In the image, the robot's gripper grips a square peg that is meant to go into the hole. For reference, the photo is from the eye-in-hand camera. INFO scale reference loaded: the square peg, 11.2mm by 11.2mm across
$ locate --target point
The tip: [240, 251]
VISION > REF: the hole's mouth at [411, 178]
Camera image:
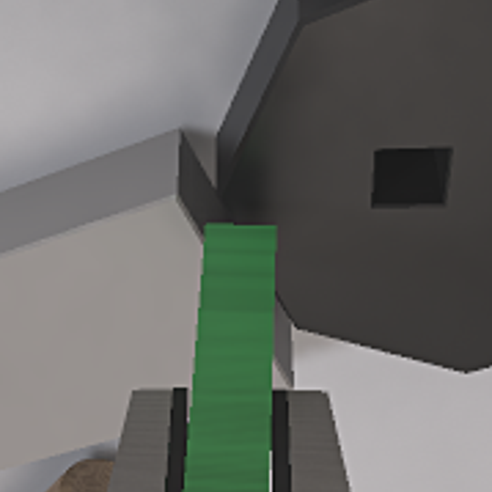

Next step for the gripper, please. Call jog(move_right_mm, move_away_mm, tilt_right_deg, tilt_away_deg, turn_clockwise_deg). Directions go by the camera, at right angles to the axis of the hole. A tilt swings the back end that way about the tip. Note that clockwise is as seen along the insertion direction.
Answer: jog(28.1, -5.2, 2, 1, -2)
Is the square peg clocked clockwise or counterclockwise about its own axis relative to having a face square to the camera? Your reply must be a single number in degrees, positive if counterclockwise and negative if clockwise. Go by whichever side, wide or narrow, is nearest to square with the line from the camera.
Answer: +2
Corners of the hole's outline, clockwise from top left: [377, 151], [450, 149], [443, 205], [373, 207]
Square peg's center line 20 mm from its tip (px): [235, 340]
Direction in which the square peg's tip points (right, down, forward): [0.06, -0.74, 0.68]
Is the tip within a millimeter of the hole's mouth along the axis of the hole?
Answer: No
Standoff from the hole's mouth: 8 mm
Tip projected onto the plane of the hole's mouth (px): [240, 219]
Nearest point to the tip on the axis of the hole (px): [416, 211]
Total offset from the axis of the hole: 29 mm
